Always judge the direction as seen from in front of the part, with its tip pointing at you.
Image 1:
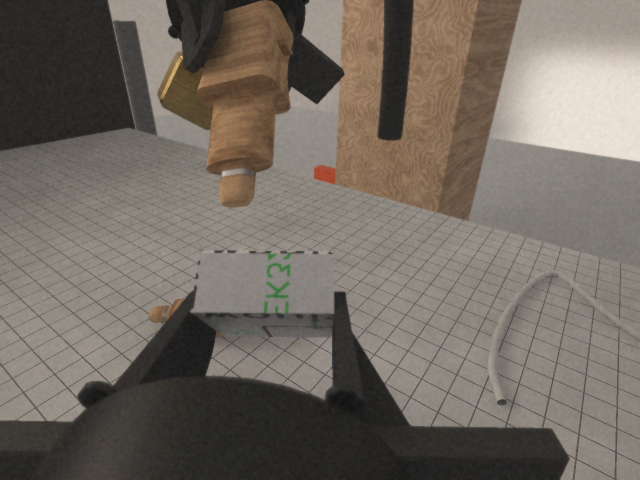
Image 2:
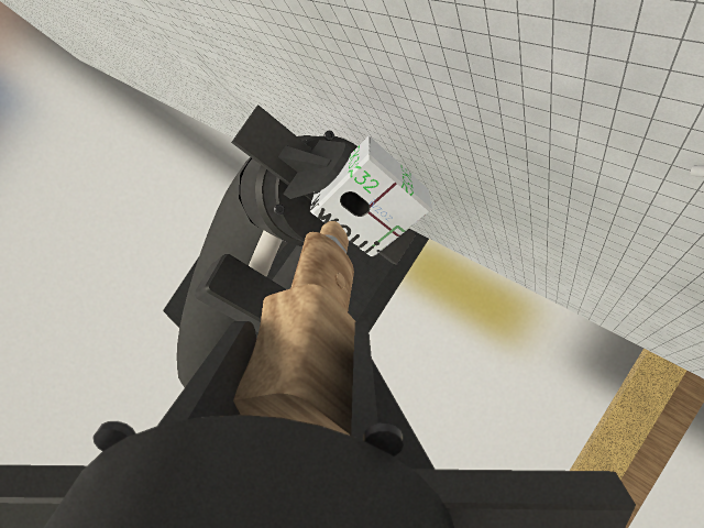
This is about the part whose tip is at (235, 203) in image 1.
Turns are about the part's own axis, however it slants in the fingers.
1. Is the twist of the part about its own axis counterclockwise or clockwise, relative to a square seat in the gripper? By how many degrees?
Clockwise, 29°

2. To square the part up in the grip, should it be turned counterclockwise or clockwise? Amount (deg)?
Counterclockwise, 29°
